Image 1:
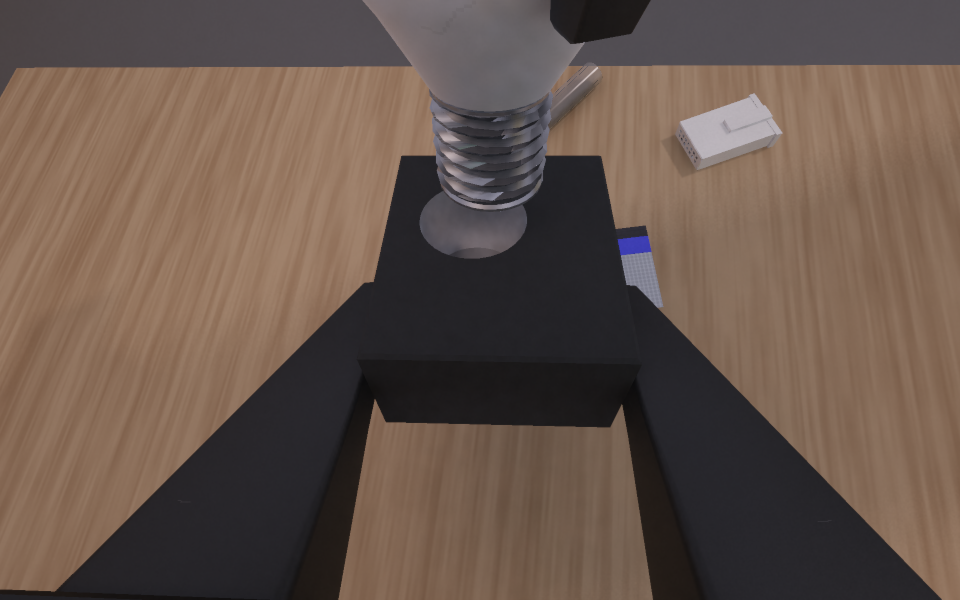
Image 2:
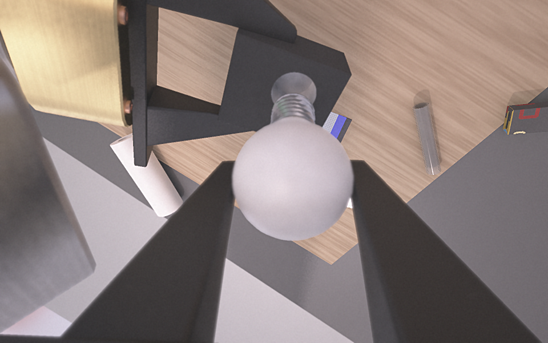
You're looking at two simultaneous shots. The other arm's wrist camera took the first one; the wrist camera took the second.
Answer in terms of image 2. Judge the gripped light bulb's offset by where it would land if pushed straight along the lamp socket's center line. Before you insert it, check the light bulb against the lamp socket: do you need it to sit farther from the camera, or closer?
Closer
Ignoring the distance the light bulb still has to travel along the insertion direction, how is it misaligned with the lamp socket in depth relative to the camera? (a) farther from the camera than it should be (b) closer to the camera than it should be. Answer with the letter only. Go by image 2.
a
